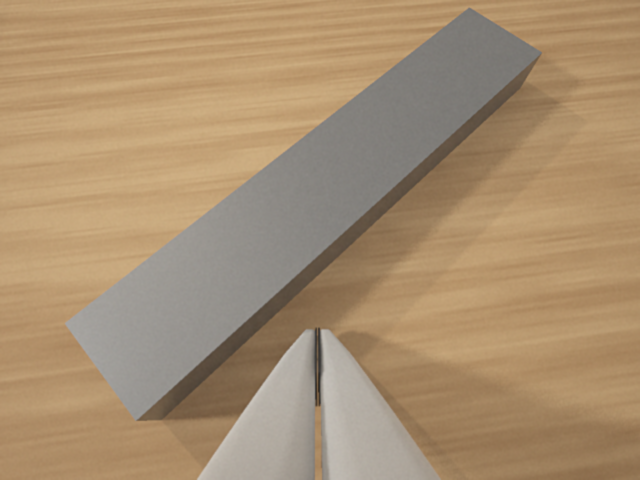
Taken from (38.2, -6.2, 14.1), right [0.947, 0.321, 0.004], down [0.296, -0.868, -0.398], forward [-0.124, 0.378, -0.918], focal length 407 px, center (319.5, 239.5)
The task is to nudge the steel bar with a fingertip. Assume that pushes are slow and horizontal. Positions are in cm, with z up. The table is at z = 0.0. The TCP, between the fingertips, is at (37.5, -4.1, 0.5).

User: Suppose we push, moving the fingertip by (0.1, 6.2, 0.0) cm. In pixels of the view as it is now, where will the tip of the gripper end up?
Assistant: (371, 187)

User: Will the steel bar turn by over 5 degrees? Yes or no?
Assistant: No

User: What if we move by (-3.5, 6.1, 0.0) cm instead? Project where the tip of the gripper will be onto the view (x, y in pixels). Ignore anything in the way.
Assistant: (283, 163)
